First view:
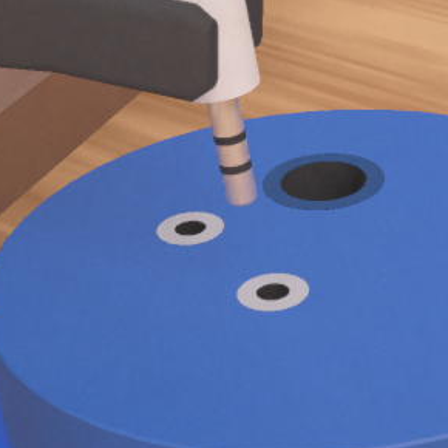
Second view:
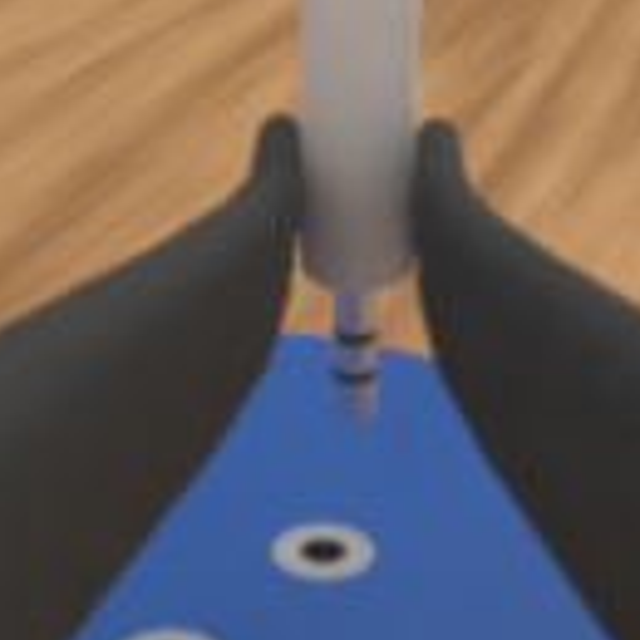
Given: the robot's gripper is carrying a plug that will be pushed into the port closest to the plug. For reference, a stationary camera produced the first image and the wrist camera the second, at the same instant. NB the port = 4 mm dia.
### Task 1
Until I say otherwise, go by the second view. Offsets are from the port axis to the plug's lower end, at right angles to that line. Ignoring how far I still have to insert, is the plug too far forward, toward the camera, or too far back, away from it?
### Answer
It's too far forward.

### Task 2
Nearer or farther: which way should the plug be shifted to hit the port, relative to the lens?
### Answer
Farther

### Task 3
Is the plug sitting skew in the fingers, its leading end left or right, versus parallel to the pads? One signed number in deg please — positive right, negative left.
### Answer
1

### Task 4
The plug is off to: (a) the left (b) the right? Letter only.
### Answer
b

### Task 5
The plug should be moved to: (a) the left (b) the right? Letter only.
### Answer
a

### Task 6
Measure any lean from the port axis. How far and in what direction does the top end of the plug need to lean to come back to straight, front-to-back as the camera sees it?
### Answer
6° away from the camera

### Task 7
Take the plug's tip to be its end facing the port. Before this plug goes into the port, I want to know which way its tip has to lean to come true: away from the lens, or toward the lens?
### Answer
Toward the lens
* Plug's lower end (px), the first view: (243, 201)
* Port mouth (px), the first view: (272, 292)
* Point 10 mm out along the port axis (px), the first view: (265, 216)
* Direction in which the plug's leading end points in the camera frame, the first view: [0.15, 0.88, 0.45]
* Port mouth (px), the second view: (323, 551)
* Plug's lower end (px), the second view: (353, 418)
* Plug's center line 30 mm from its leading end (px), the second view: (359, 77)
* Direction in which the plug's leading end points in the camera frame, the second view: [-0.01, 0.95, 0.32]
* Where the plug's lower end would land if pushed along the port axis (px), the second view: (350, 561)
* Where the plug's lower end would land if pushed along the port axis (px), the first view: (253, 300)

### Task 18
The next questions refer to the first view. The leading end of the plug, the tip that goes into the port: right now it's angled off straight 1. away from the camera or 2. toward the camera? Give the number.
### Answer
2
